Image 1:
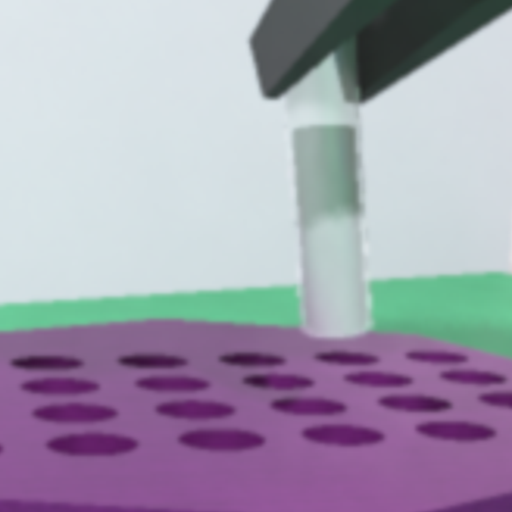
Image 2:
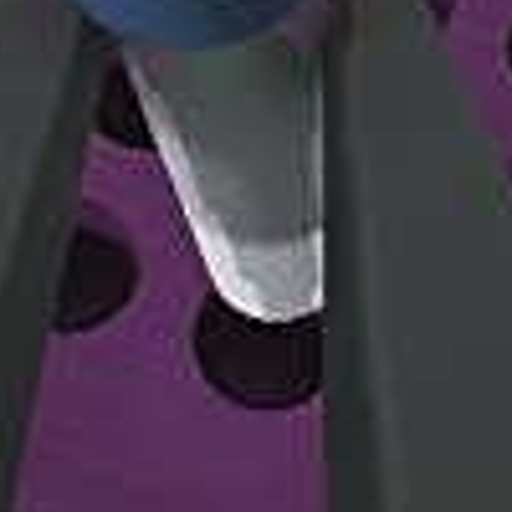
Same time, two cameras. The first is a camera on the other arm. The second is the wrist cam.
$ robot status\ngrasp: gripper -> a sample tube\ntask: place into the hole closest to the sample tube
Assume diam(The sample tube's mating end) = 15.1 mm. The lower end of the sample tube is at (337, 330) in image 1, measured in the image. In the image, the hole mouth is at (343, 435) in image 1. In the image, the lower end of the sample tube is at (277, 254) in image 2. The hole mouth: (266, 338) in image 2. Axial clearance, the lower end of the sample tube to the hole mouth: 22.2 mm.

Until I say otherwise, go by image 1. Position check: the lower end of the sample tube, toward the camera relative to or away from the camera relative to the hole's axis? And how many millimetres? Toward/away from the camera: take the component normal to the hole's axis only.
2.2 mm away
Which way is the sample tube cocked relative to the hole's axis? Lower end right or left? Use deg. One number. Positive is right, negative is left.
6.2
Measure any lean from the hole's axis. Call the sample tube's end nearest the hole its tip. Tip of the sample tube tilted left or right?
Right
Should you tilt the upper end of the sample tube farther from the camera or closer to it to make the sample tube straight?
farther
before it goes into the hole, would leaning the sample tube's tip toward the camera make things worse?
no
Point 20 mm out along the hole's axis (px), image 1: (347, 343)
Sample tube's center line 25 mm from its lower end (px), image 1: (329, 214)
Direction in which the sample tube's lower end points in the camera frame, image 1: [0.03, 0.93, 0.36]
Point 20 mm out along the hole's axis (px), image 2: (280, 287)
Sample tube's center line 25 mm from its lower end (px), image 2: (257, 171)
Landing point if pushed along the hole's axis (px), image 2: (262, 313)
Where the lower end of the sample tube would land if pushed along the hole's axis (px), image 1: (332, 431)
